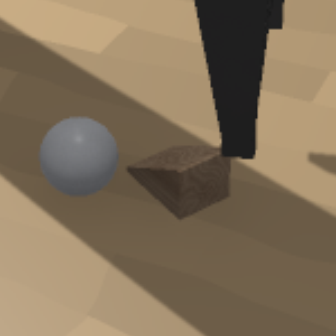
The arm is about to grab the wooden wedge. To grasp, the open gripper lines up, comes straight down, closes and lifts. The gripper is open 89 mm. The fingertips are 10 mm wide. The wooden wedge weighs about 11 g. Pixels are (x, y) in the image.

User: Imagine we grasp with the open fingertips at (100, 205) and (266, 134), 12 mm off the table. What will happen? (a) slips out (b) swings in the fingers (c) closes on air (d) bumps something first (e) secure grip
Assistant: e
